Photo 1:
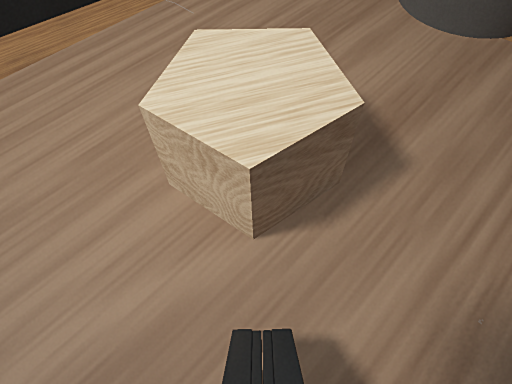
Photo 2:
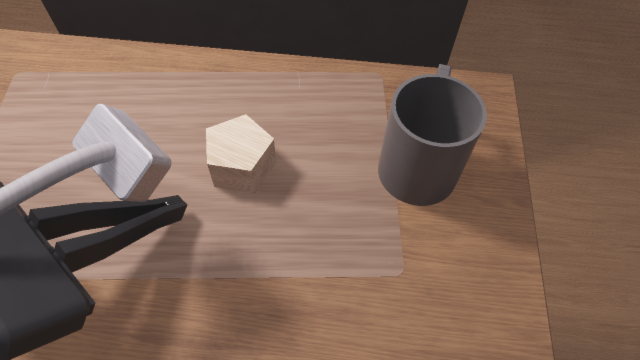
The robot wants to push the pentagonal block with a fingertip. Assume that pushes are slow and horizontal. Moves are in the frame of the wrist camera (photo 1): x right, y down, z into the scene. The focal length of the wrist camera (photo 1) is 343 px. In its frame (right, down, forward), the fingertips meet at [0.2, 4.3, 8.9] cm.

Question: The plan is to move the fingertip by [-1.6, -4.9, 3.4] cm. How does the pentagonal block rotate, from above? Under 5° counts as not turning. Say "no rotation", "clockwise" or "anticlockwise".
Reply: clockwise

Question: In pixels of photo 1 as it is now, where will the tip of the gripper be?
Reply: [214, 175]

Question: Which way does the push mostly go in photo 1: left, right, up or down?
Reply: up

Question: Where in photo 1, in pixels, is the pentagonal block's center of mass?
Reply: [252, 126]

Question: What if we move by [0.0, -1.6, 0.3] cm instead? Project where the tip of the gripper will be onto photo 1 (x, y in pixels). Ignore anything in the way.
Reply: [262, 293]
